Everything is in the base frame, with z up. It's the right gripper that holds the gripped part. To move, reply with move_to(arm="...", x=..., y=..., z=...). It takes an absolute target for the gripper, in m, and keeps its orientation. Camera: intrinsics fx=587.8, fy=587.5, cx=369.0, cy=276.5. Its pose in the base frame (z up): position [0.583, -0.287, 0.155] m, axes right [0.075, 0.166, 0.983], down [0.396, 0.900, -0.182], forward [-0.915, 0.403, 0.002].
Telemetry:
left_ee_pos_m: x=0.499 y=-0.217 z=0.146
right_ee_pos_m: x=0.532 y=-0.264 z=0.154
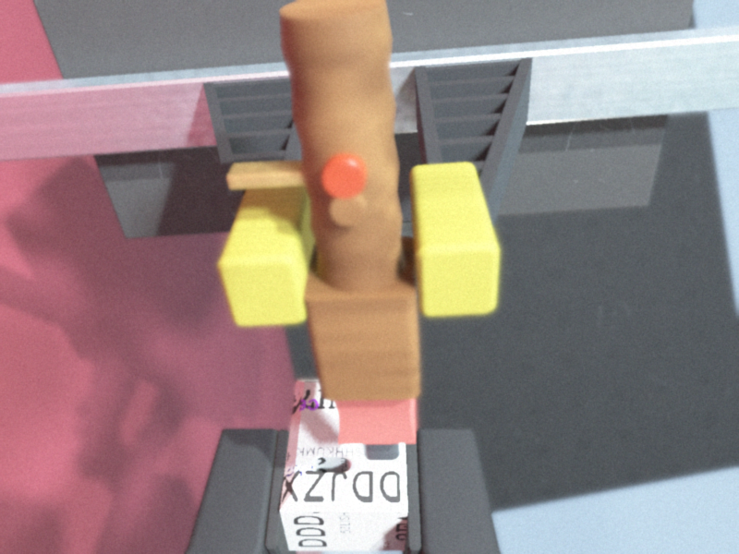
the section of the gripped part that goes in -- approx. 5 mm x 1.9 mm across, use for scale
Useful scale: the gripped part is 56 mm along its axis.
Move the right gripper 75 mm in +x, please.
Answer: move_to(arm="right", x=0.607, y=-0.264, z=0.154)
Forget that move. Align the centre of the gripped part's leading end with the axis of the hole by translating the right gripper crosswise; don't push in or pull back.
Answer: move_to(arm="right", x=0.527, y=-0.267, z=0.147)
